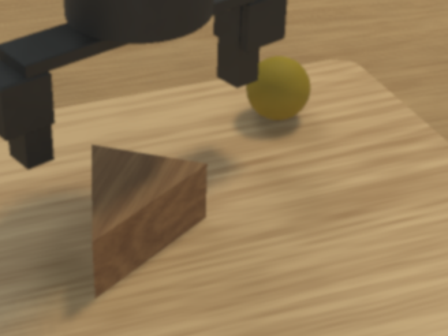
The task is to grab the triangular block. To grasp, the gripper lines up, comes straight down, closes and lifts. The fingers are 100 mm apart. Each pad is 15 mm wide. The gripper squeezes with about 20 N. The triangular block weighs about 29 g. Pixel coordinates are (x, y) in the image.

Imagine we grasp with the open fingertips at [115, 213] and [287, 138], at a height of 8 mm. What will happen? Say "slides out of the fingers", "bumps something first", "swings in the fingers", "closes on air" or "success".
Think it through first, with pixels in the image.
Way in: a finger hits the triangular block at [91, 172].
Answer: bumps something first
